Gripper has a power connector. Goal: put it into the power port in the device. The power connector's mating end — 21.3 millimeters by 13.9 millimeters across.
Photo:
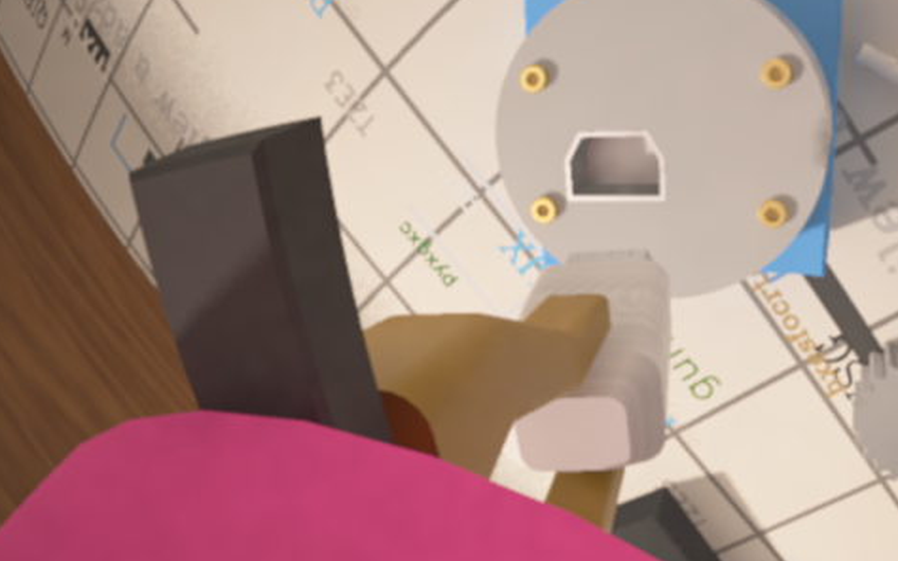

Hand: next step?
Swing the power connector's rear end 11° left, pivoting on its tip. Move the power connector 8.4 mm left and 16.1 mm up in the image. Then slide it straight in.
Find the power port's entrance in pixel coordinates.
(614, 166)
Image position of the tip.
(610, 283)
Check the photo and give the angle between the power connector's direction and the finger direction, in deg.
6°
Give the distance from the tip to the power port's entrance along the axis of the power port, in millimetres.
34.2 mm
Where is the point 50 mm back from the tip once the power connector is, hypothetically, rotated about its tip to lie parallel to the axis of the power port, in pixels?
(510, 417)
